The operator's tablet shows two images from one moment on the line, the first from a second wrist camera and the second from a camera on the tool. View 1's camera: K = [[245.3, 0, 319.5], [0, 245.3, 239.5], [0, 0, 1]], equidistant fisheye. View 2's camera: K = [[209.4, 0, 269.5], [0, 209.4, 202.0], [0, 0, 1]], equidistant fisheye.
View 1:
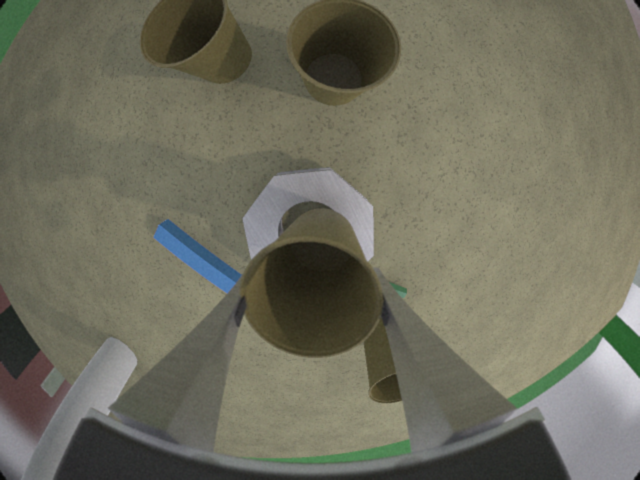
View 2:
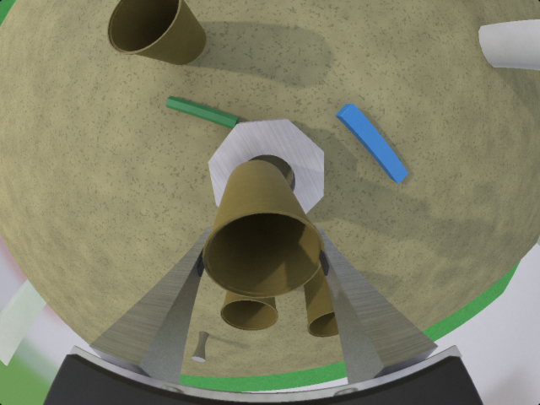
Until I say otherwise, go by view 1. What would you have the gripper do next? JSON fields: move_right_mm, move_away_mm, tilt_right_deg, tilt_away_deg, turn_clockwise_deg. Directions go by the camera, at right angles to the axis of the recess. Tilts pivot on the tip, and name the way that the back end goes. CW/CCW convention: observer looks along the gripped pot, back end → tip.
{"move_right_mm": -8.3, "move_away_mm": -0.7, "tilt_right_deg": 5, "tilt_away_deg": 4, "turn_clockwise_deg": 0}
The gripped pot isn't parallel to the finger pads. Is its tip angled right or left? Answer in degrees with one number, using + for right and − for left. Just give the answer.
5
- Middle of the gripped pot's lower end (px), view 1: (322, 241)
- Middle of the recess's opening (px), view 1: (310, 233)
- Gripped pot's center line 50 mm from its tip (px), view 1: (315, 272)
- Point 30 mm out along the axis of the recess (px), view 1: (309, 250)
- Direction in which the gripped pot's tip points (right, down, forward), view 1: [0.07, -0.31, 0.95]
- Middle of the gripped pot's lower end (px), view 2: (256, 188)
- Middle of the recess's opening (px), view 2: (266, 182)
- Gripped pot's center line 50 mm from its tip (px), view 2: (260, 224)
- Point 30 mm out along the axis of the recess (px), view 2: (266, 196)
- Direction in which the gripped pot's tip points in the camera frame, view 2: [-0.10, -0.49, 0.87]
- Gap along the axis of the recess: 14.4 mm
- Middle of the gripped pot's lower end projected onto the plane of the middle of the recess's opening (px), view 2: (257, 182)
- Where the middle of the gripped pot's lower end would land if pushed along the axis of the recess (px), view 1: (321, 234)
